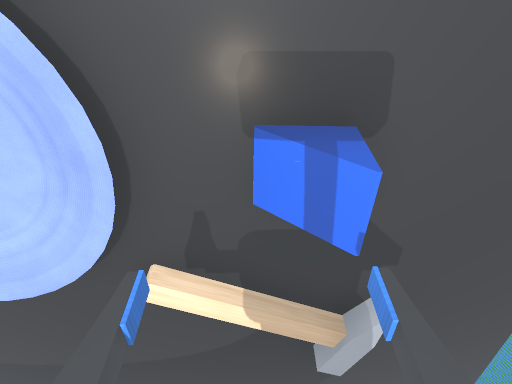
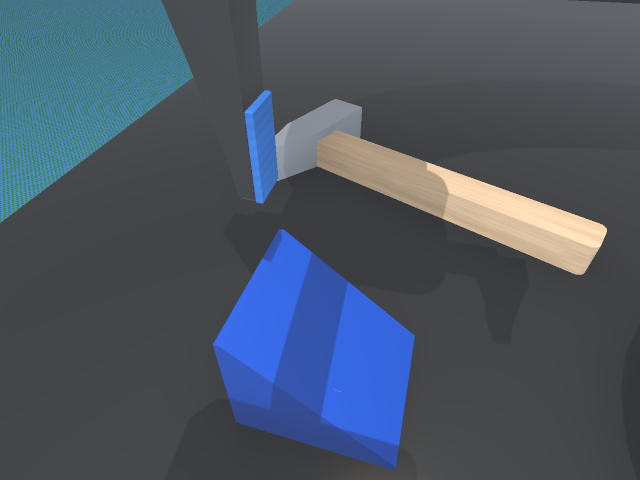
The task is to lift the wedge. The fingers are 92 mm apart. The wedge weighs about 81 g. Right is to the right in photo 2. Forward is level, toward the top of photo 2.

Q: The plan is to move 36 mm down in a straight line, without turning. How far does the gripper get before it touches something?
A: All the way
